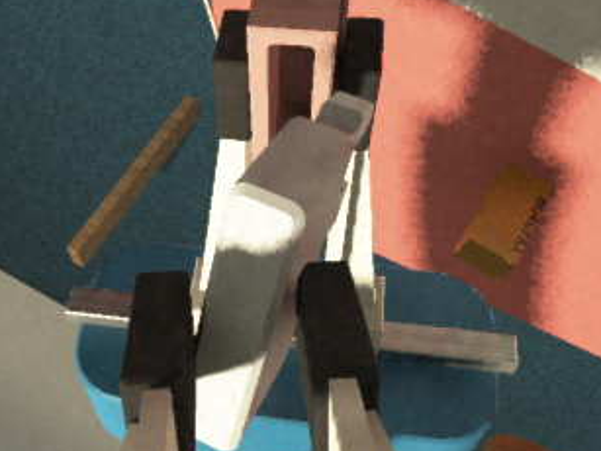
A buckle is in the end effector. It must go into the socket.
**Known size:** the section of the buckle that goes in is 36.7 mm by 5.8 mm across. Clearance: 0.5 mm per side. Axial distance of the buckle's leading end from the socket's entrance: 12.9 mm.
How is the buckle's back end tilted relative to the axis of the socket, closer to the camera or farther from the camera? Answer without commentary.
closer
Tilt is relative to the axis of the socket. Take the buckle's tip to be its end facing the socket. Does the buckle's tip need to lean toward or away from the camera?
It needs to lean toward the camera.
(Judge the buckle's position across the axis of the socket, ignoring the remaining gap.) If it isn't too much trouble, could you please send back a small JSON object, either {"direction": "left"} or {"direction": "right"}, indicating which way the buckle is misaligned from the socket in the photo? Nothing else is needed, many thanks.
{"direction": "right"}
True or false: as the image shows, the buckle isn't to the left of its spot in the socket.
True
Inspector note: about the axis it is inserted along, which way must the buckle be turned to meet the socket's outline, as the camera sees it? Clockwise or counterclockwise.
counterclockwise
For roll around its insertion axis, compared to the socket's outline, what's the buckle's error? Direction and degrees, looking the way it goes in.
Clockwise 6°
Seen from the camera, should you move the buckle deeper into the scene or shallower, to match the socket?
Deeper
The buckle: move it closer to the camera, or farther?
Farther
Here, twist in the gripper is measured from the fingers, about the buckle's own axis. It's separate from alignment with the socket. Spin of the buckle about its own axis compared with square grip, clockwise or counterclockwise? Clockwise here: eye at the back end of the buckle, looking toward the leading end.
clockwise
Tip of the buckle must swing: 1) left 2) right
1
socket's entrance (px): (289, 121)
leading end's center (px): (325, 192)
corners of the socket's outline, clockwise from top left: (266, 43), (315, 46), (306, 181), (269, 178)
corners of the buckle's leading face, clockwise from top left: (336, 89), (376, 104), (316, 281), (283, 267)
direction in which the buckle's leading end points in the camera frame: [0.41, -0.49, 0.77]
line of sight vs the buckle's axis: 33°
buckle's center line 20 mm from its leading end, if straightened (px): (314, 316)
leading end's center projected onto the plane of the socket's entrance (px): (332, 122)
